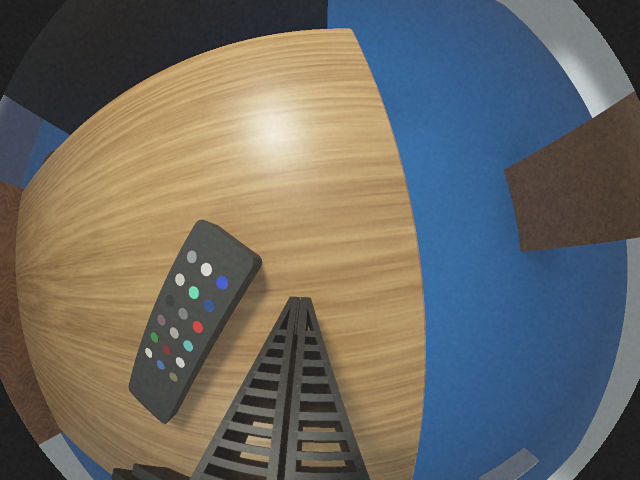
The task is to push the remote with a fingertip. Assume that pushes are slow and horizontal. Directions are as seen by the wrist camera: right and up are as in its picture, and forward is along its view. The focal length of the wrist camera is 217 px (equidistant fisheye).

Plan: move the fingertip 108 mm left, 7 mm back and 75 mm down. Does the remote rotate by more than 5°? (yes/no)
yes
